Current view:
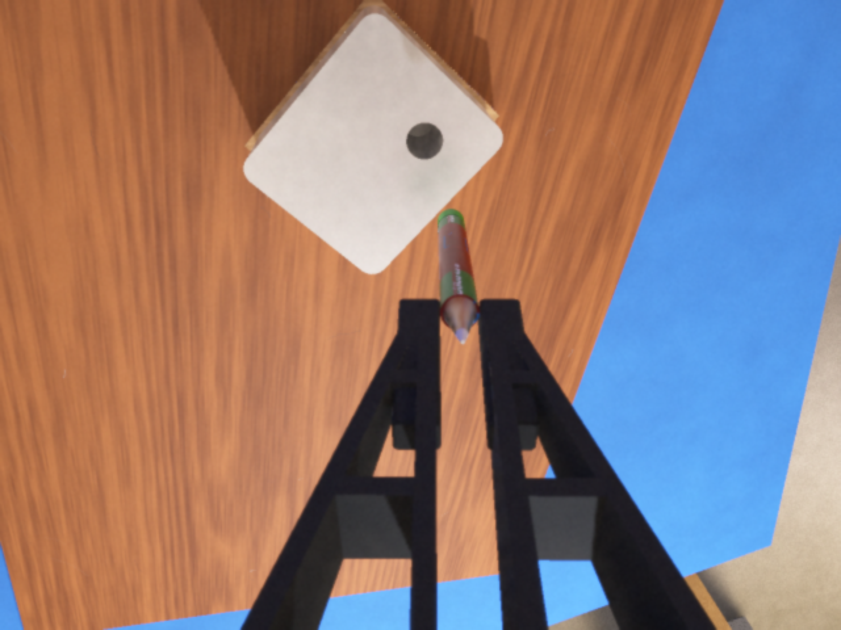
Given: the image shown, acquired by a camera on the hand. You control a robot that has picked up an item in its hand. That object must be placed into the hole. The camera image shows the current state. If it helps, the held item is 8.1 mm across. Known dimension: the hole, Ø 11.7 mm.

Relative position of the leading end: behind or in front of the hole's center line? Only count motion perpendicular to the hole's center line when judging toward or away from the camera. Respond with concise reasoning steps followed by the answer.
Leading end at (450, 220), hole at (424, 141)
Gap along the axis ≈ 18.5 mm
Pushed straight in, it lands at (444, 201)
Its miss has a component of 63.7 px away from the viewer
Scale that way ≈ 3.03 px/mm
Offset = 63.7 / 3.03 = 21.0 mm
So: behind

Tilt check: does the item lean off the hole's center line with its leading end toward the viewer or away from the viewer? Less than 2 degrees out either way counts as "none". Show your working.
Leading end at (450, 220)
50 mm back along its center line: (455, 271)
If it were straight, that would be at (473, 290)
The difference has a component of 22.5 px toward the viewer
At about 3.73 px/mm, that's 22.5 / 3.73 = 6.0 mm
Its rear end leans asin(6.0 / 50) = 7° that way, so its leading end points away from the viewer
So: away

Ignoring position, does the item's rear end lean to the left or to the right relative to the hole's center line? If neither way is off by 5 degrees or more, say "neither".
neither
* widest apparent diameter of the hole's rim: 37 px
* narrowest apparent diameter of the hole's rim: 36 px
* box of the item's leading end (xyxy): [440, 211, 460, 230]
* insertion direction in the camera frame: [-0.07, -0.45, 0.89]
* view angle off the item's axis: 14 degrees
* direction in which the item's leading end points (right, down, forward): [0.01, -0.37, 0.93]
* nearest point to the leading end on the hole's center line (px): (429, 156)
